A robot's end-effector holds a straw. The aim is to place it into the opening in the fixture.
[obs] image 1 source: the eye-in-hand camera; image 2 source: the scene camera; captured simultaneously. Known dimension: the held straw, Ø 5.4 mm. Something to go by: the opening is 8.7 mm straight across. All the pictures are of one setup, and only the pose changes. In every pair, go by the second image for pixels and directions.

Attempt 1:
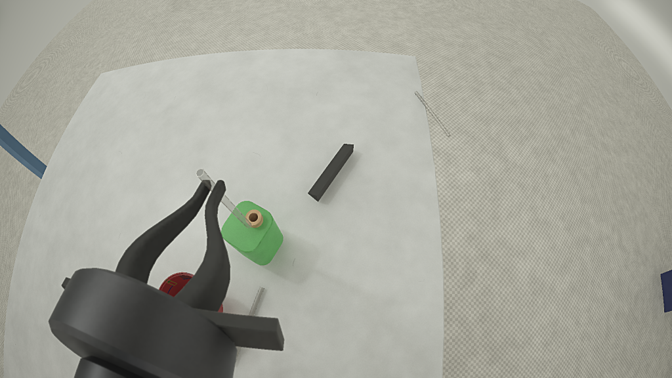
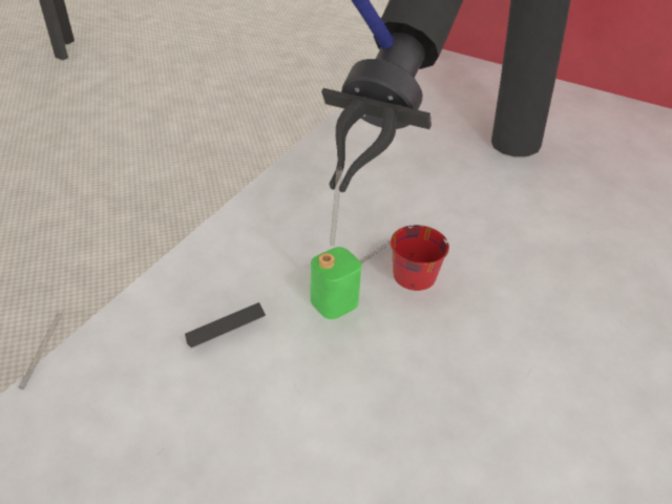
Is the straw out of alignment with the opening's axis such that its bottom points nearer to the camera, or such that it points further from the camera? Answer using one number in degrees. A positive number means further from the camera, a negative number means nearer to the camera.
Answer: 0
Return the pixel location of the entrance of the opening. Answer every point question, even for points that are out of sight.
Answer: x=326, y=258

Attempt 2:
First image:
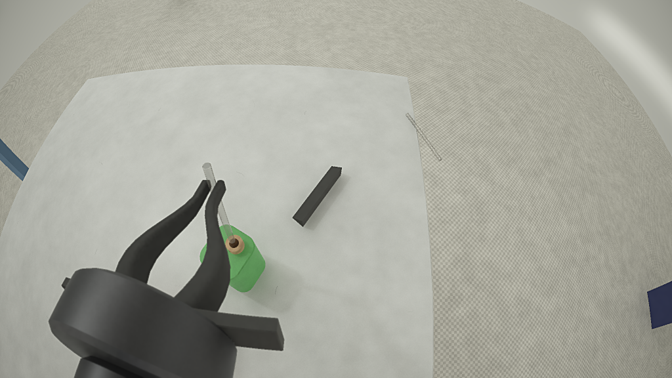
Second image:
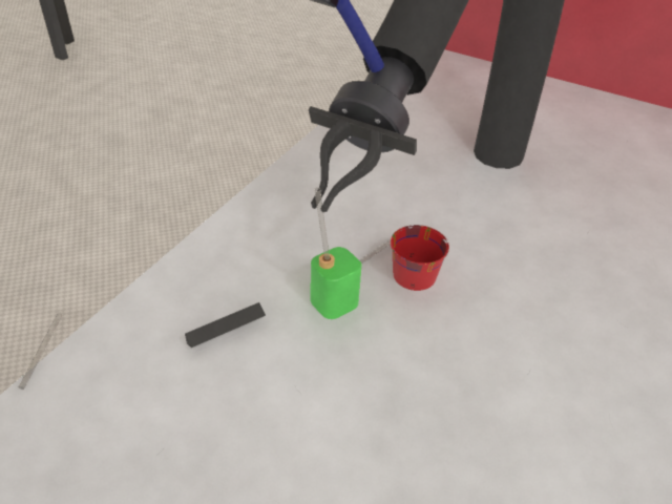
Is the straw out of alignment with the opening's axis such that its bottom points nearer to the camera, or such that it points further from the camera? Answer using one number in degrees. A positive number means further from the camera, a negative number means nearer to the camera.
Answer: +5
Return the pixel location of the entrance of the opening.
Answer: x=326, y=258

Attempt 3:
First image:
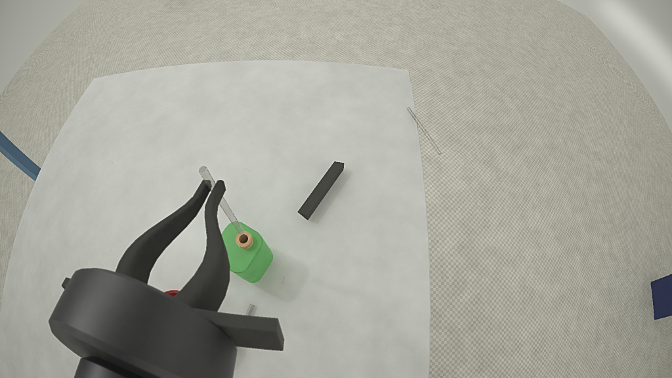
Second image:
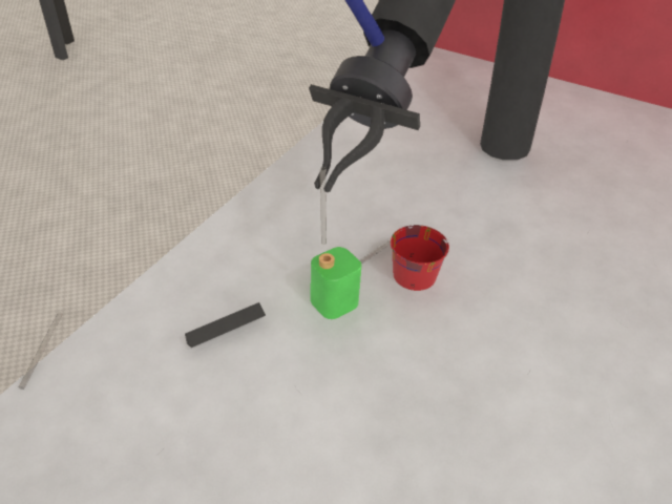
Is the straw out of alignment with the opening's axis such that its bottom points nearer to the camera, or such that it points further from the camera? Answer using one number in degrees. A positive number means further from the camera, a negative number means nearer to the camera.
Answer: +3
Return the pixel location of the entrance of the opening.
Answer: x=326, y=258

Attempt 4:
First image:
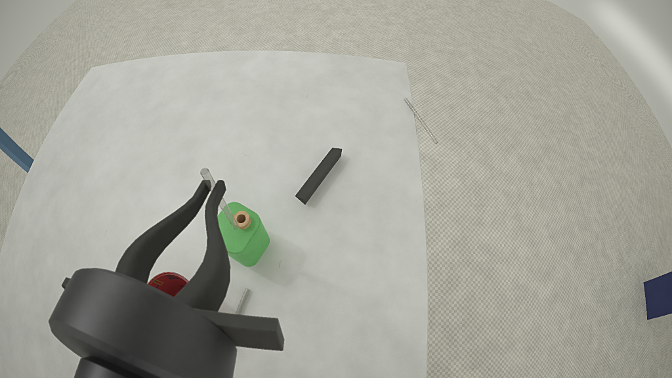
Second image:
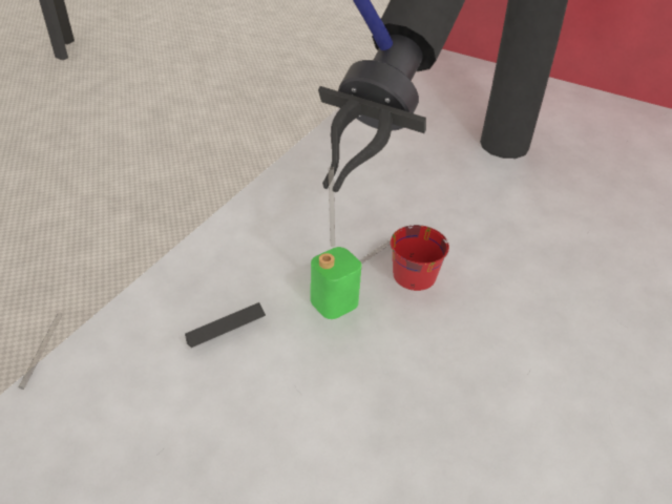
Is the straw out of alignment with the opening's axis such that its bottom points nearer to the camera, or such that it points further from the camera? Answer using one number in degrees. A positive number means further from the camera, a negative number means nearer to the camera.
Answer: -1
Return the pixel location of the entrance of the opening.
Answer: x=326, y=258

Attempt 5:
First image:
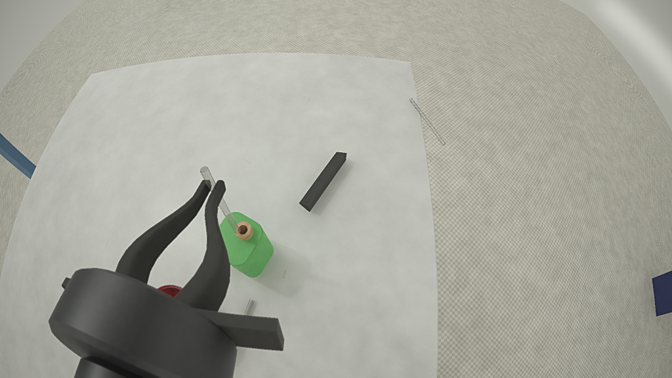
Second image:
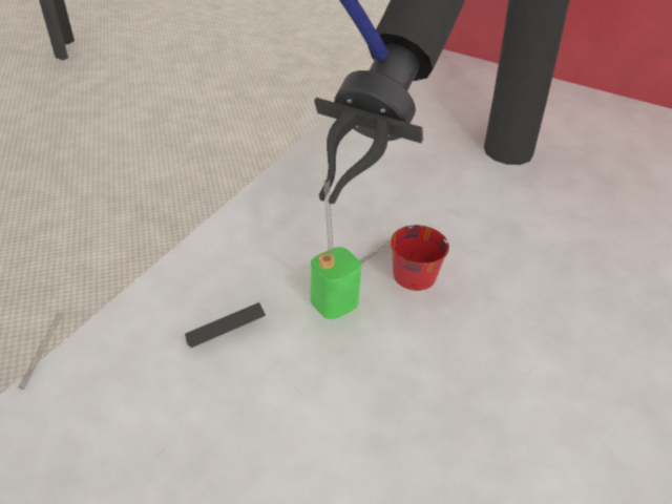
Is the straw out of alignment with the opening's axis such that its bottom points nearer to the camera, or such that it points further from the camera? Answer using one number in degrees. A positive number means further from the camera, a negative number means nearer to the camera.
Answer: +2
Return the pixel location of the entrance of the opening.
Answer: x=326, y=258

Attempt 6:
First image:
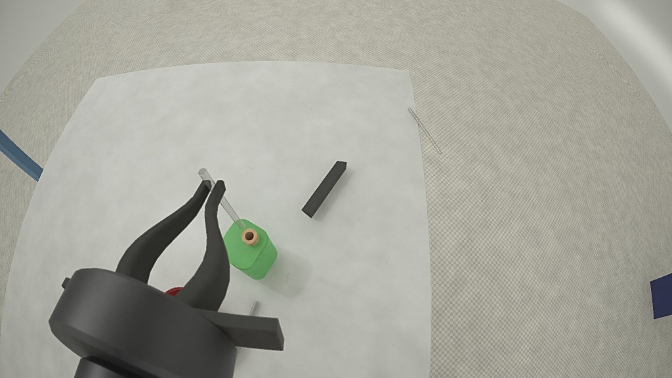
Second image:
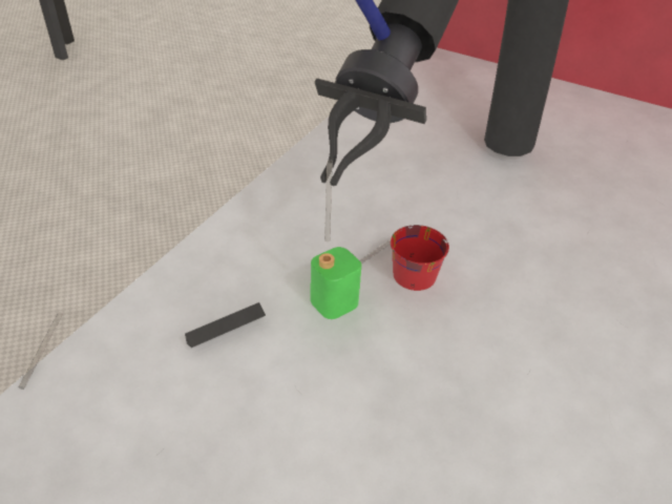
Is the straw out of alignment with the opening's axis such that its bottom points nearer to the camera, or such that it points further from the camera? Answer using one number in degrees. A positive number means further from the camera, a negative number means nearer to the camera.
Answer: 0
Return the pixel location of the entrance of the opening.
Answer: x=326, y=258
